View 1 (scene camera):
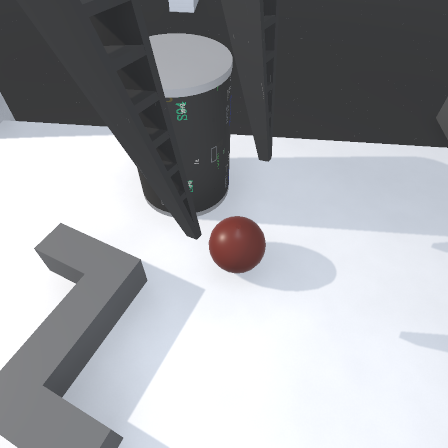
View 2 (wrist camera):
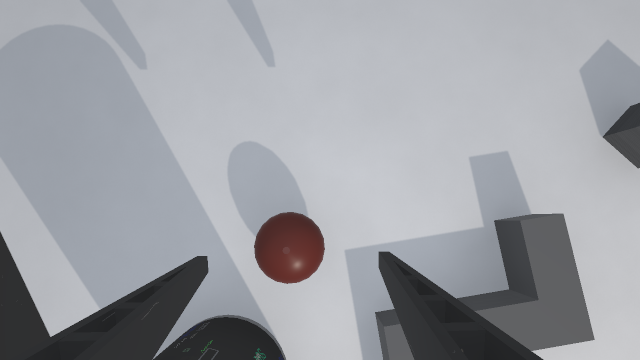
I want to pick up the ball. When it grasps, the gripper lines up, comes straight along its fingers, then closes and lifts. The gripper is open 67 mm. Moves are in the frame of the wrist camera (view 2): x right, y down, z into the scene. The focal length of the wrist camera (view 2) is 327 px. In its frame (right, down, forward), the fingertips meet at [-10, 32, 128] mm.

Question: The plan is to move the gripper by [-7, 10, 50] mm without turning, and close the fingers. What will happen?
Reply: It's held firmly, and lifts cleanly.
